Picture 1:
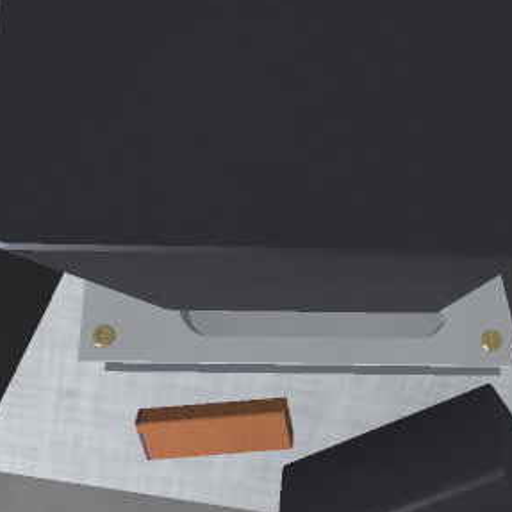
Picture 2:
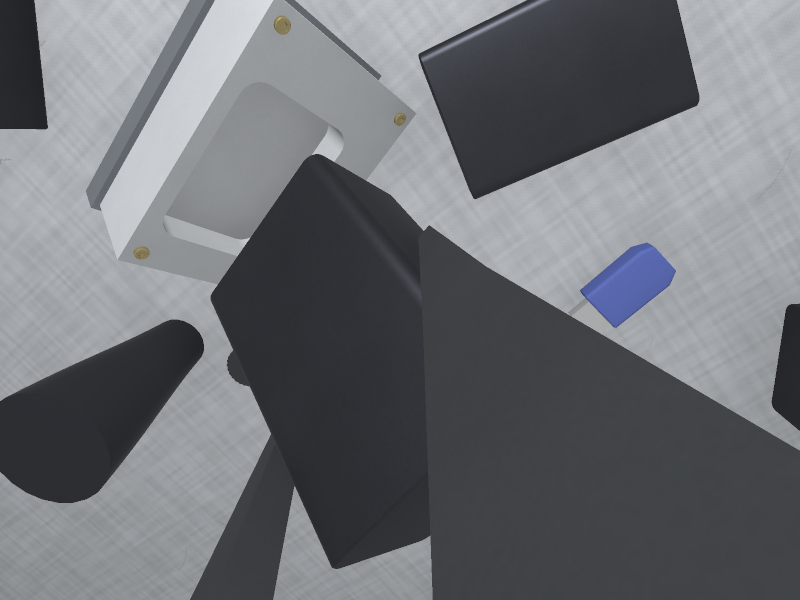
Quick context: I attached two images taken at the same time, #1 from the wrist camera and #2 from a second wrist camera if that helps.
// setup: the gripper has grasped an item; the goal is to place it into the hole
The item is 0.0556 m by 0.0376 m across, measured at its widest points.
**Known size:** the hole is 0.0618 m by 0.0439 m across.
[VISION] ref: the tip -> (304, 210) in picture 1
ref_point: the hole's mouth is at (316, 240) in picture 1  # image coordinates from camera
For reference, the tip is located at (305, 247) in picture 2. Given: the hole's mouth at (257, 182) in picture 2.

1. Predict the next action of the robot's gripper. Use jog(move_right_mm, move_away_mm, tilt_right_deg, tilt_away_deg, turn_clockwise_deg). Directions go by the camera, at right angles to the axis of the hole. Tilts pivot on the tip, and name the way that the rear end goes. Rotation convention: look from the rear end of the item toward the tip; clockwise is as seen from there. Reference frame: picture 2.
jog(-1.1, 0.7, 0, 0, 0)
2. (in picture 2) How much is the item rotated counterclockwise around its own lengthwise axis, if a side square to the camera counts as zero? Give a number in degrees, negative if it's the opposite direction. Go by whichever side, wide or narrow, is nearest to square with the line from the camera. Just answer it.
28
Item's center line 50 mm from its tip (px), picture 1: (290, 146)
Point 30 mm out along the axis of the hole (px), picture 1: (312, 219)
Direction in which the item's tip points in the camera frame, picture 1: [-0.03, 0.28, 0.96]
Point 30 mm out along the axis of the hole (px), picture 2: (290, 232)
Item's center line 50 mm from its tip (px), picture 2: (384, 367)
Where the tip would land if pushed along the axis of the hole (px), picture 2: (259, 179)
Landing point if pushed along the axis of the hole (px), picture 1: (311, 240)
